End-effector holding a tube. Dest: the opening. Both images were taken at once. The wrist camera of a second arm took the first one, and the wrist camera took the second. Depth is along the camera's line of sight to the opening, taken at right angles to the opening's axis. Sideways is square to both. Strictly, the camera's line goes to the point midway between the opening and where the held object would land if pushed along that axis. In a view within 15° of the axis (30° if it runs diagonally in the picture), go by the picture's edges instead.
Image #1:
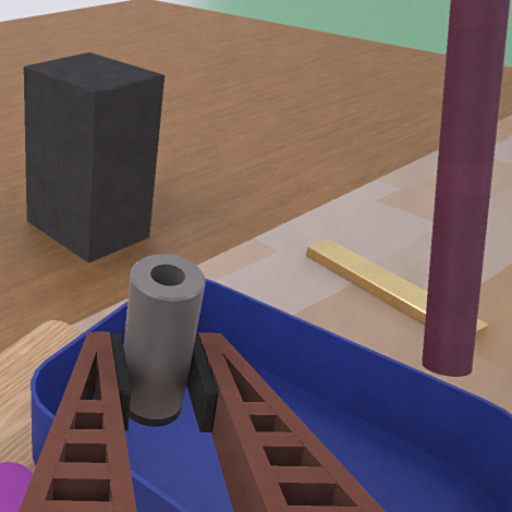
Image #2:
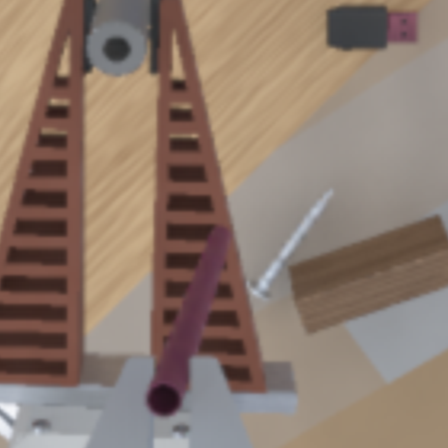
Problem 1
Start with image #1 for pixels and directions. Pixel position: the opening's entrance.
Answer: (167, 274)
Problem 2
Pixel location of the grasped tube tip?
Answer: (446, 366)
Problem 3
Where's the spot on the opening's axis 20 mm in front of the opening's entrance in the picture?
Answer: (181, 174)
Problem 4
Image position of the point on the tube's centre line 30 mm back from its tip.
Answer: (471, 89)
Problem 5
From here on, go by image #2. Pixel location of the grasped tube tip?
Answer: (220, 236)
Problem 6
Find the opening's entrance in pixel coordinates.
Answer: (116, 49)
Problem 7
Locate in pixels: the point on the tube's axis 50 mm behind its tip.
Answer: (204, 283)
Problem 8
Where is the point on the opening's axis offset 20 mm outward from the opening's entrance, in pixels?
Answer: (111, 85)
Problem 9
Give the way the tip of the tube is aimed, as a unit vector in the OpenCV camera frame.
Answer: [0.07, -0.23, 0.97]
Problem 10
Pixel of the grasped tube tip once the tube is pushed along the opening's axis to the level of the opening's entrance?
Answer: (219, 201)
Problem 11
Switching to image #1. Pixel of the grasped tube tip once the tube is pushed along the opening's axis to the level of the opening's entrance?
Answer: (399, 455)
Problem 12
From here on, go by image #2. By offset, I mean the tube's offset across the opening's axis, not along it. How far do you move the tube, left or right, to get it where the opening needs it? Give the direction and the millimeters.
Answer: 24.1 mm left
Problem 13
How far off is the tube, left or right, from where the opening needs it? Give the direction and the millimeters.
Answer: 24.1 mm right
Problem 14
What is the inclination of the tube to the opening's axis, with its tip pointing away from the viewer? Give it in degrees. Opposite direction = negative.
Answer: +20
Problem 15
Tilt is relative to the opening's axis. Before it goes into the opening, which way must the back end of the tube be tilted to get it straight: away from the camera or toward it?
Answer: The back end must be tilted 20° away from the camera.
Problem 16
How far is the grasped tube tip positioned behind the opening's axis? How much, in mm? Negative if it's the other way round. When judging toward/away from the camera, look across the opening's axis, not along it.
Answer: +35.4
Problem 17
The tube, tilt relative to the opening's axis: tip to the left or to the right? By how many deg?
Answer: Right, 5 degrees
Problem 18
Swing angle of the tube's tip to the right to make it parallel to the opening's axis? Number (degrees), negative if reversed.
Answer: -5
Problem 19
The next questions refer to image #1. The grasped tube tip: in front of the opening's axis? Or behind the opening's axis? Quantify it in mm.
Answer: In front, 22.3 mm
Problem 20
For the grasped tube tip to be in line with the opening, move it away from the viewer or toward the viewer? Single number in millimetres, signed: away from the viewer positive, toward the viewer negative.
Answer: +22.3
